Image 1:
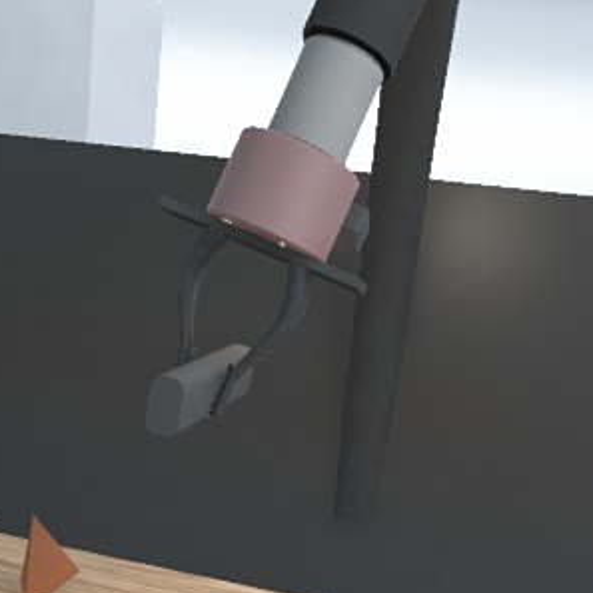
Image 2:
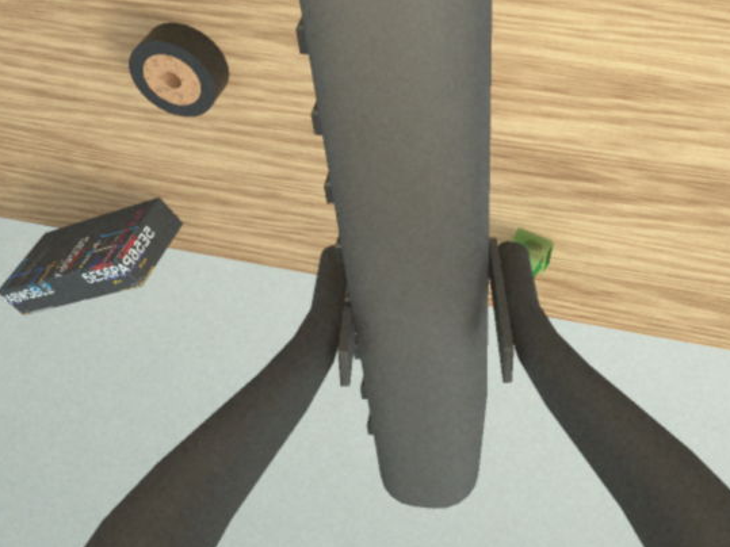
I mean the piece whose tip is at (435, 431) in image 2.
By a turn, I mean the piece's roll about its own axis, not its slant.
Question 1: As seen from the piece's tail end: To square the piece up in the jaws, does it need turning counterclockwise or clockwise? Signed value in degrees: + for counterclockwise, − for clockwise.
9

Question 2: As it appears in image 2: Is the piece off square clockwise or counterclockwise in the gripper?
Clockwise

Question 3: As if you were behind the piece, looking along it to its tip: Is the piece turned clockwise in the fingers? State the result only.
Yes

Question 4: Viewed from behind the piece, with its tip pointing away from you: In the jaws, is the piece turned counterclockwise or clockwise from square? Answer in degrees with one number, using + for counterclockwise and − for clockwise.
-9
